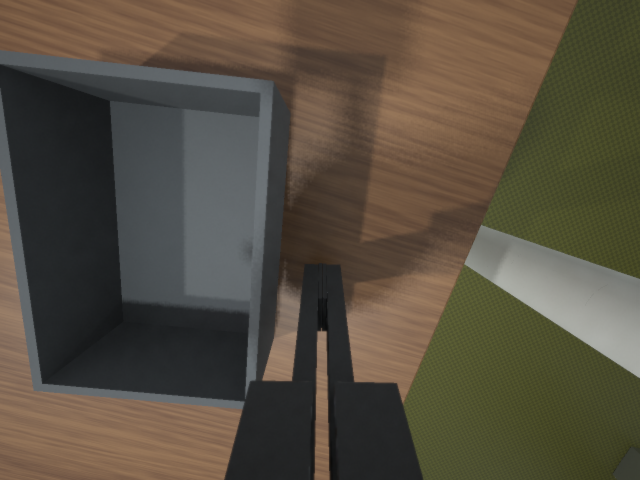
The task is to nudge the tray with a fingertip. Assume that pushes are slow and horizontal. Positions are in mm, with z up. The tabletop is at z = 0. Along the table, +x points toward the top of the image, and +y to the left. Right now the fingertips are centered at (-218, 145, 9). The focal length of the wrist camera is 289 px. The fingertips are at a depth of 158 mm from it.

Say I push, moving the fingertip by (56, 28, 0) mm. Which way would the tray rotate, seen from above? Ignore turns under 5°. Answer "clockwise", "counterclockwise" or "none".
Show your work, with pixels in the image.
The push goes from (322, 278) to (266, 173).
In the image, it goes mostly up.
The center of mass is at (180, 236). Projected to the push's height, it's at (190, 231).
The push's line passes right of the center of mass.
Pushing up, right of the center of mass, turns it counterclockwise.
Answer: counterclockwise
